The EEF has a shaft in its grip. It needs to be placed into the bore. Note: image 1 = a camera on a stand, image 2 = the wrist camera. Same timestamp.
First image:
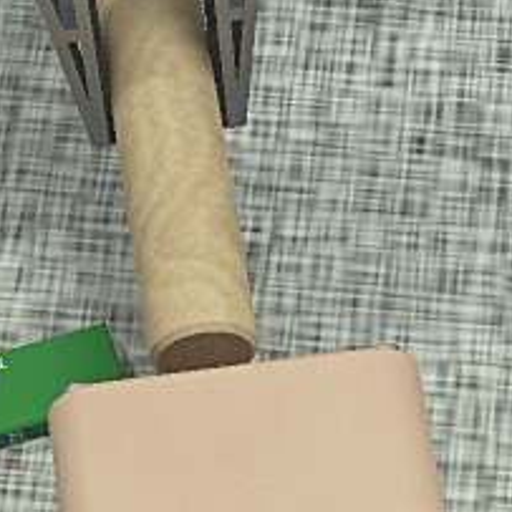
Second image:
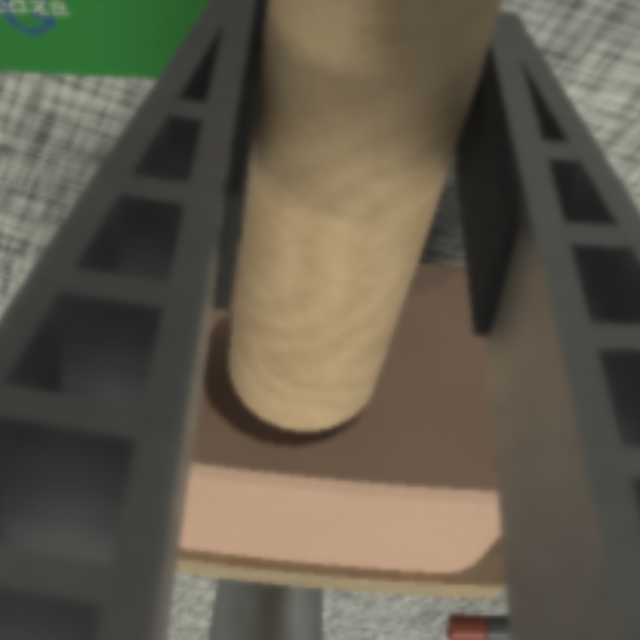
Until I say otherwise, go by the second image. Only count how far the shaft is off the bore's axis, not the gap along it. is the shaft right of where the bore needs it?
yes
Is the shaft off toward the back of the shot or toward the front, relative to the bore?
Toward the front
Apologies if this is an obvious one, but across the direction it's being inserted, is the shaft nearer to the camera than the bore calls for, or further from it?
nearer
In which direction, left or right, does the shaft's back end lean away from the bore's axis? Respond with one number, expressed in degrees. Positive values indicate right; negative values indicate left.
-1
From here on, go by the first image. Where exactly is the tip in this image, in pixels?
(205,357)
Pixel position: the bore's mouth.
(205,419)
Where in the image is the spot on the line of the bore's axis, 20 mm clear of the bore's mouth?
(191,322)
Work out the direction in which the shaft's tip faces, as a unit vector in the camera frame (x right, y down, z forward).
[0.17, 0.89, -0.42]
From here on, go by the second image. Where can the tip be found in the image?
(302,368)
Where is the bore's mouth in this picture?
(287,365)
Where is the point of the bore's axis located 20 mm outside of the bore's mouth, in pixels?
(302,297)
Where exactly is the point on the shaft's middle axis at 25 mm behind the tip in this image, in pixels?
(323,277)
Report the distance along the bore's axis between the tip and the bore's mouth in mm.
9.6 mm
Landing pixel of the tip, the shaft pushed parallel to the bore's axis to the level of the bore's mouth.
(294,397)
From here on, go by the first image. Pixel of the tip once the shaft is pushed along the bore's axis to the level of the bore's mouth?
(211,404)
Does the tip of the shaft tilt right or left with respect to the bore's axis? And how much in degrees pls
1° right
